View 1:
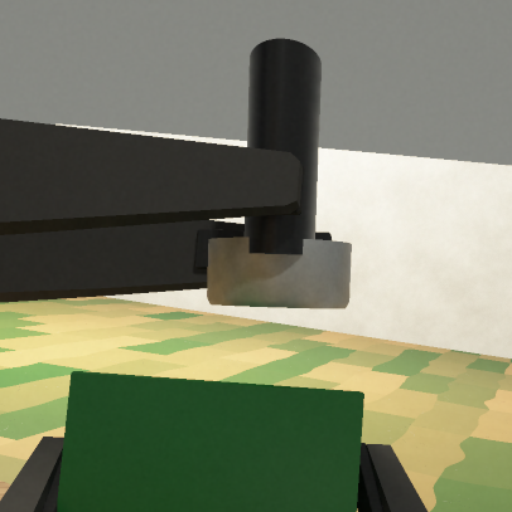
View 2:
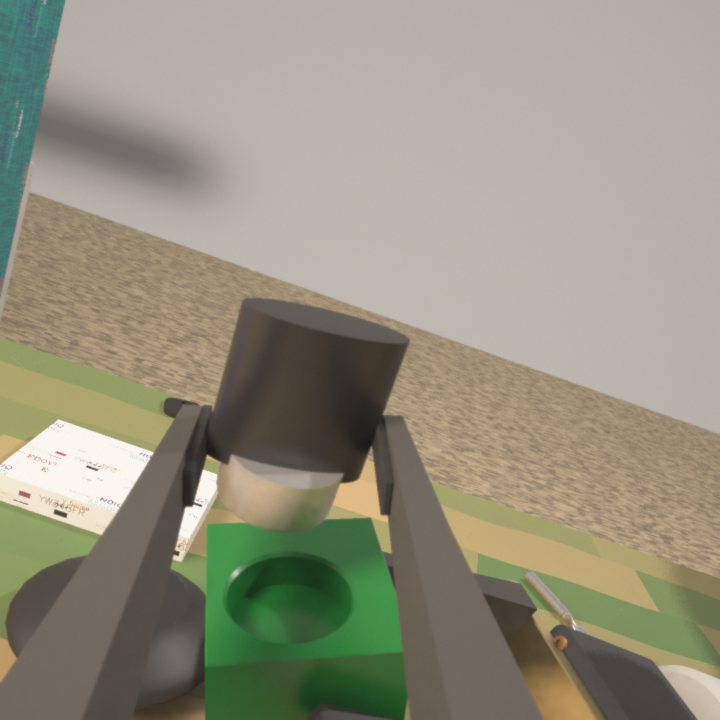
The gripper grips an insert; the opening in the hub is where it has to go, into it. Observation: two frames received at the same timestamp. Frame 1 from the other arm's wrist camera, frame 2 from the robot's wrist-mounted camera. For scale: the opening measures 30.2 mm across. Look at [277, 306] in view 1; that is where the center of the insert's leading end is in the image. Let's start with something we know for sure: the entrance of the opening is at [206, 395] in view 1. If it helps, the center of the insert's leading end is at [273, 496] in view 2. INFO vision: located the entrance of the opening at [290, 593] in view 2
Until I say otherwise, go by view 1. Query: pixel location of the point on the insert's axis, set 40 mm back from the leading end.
[284, 103]
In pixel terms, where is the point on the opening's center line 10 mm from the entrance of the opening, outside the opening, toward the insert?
[211, 345]
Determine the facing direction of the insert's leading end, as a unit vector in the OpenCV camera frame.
[-0.03, 1.00, 0.09]
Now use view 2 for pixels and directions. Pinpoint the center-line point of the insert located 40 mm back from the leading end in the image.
[319, 350]
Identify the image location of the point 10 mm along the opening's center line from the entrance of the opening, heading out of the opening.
[292, 560]
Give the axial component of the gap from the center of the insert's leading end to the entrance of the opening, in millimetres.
20 mm
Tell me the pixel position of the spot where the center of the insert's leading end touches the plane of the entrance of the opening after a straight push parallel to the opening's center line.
[270, 561]
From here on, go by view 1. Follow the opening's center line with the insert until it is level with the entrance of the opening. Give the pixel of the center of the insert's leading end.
[270, 402]
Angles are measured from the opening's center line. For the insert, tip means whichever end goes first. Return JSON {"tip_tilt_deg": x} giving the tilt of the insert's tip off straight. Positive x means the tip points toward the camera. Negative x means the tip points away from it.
{"tip_tilt_deg": -12.4}
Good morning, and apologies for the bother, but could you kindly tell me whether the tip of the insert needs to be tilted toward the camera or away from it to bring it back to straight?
Toward
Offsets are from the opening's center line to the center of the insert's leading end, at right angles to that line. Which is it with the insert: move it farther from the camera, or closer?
Move it closer to the camera, 3 mm.
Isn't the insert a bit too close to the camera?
No
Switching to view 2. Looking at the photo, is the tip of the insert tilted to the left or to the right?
To the left.
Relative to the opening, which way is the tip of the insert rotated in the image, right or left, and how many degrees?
Left, 12.8 degrees
